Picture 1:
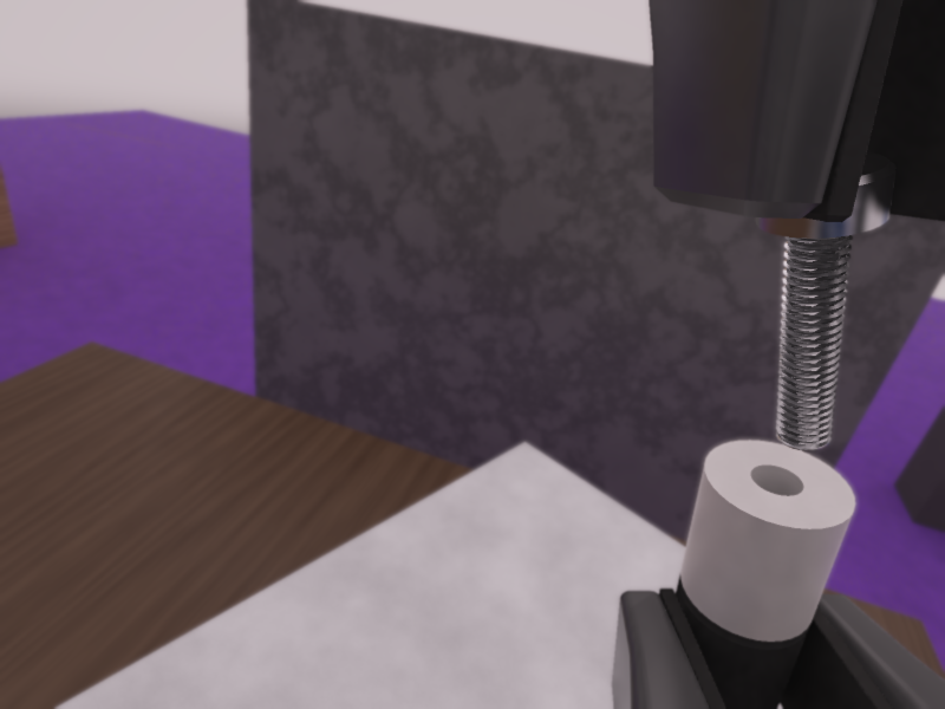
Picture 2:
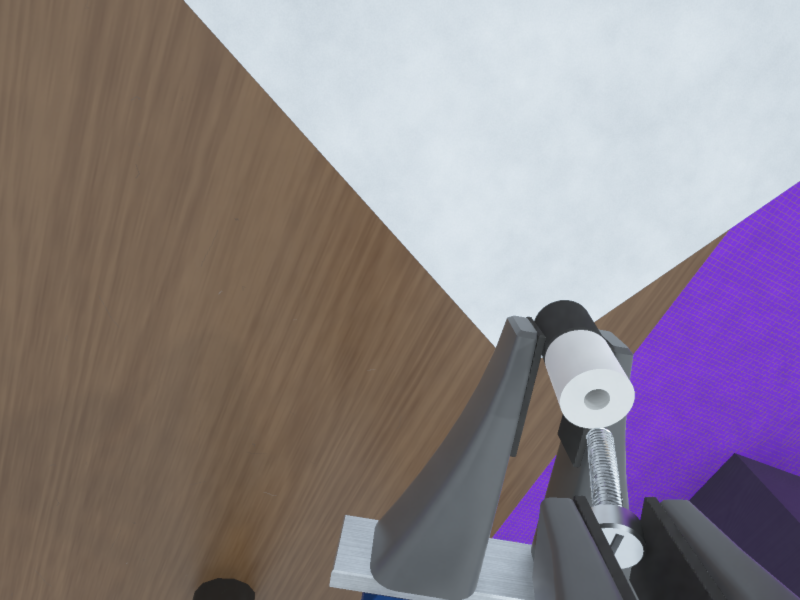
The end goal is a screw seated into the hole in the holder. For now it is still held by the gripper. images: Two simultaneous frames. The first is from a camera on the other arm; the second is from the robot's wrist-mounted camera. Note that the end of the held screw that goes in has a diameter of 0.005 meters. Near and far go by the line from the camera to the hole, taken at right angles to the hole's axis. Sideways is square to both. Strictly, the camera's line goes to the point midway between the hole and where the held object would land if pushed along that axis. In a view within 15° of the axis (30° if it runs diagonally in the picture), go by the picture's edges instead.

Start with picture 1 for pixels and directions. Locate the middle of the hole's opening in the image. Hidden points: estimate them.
(776, 479)

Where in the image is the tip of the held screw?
(802, 436)

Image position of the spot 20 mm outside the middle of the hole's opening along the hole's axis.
(826, 312)

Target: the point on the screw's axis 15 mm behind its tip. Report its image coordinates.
(813, 300)

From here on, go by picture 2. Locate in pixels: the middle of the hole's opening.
(596, 399)

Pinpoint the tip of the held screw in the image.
(599, 436)

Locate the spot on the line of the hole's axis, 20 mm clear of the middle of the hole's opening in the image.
(629, 468)

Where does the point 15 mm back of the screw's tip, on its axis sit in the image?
(606, 492)

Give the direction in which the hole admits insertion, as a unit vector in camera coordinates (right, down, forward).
[0.06, -0.43, 0.90]

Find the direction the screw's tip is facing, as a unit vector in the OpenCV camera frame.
[0.26, -0.41, 0.87]

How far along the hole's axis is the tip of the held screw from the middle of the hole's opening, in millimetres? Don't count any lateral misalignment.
8.1 mm

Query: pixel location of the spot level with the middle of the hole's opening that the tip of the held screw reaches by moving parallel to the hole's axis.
(588, 411)

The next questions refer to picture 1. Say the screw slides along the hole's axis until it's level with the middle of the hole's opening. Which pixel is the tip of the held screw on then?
(783, 499)

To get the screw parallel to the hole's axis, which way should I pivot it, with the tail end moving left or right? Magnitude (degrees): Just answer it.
Right, 9 degrees

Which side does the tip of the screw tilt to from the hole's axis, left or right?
Right

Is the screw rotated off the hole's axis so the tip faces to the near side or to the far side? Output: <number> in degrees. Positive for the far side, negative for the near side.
+8

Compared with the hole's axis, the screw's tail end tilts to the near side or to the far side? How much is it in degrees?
Near side, 8 degrees

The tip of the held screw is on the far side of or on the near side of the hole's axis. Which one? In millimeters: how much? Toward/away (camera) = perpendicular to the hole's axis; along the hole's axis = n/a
Near side, 3.2 mm

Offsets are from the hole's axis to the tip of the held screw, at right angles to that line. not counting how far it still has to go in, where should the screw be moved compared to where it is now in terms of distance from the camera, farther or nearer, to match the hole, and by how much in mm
farther, 3.2 mm

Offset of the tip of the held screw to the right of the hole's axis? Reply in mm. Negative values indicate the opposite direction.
+1.1

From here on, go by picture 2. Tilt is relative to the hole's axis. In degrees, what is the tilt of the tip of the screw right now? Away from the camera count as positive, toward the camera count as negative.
+6°

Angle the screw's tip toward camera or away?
toward
